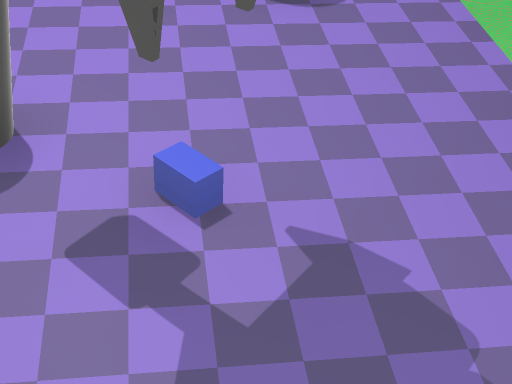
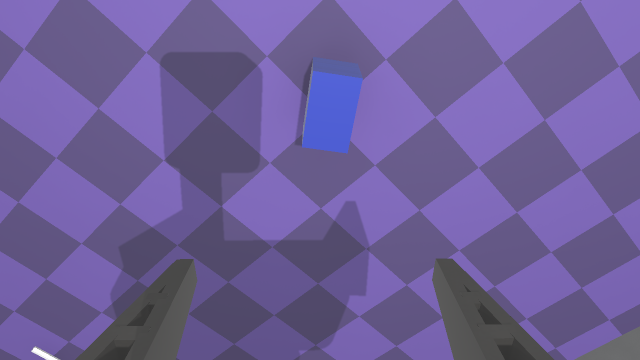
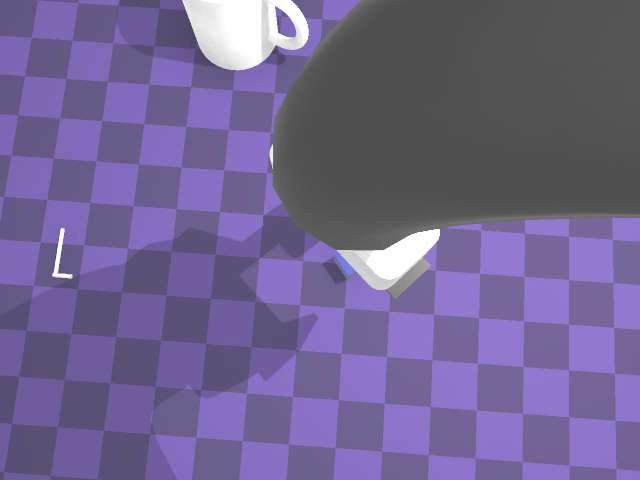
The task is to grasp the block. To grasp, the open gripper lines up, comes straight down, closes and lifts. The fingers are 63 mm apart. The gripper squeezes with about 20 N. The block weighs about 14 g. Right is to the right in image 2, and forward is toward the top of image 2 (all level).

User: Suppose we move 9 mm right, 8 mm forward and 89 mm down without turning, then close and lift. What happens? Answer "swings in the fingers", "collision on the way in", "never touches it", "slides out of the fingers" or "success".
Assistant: success
